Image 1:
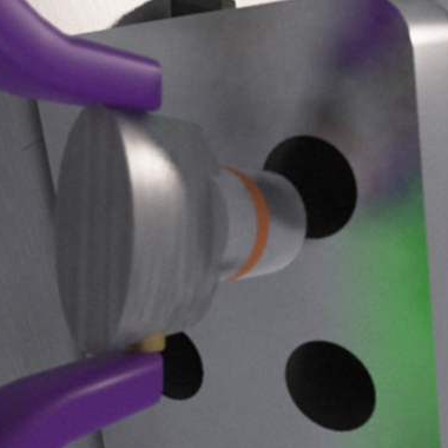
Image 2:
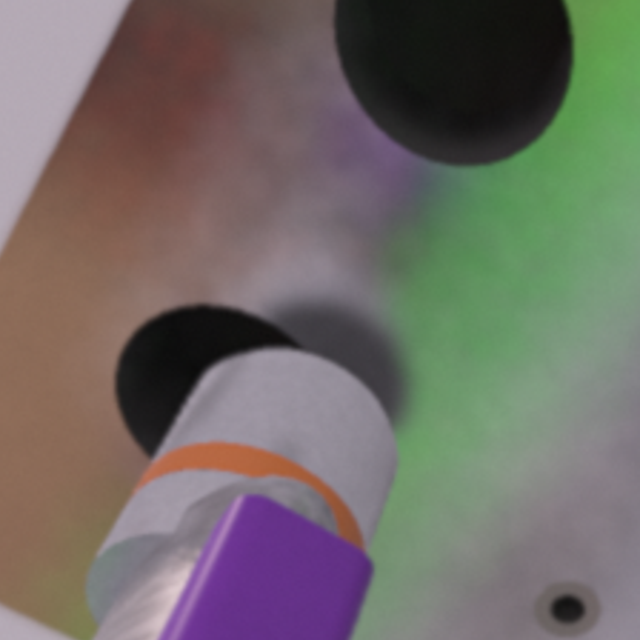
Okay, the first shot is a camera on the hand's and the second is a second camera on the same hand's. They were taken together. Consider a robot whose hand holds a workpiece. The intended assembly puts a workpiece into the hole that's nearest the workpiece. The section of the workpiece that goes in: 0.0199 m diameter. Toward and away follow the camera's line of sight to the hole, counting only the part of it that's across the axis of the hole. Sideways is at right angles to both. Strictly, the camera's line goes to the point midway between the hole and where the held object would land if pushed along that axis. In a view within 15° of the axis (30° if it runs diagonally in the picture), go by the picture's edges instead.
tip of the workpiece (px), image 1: (266, 221)
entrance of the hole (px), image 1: (307, 188)
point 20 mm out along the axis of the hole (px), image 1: (256, 215)
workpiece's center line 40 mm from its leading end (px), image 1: (120, 227)
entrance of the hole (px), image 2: (224, 404)
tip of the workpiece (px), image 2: (303, 425)
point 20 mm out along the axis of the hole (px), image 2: (178, 494)
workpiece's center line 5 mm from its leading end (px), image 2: (288, 456)
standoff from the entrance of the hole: 5.8 mm
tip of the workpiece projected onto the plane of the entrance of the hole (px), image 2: (312, 402)
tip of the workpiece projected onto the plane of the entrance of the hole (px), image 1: (280, 214)
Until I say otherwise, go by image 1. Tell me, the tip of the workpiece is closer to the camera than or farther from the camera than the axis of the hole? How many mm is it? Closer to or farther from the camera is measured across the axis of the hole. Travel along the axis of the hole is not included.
farther, 8.4 mm
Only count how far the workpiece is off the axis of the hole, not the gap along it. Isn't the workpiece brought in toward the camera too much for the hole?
No
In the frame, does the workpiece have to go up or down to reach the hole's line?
It has to go up in the frame.
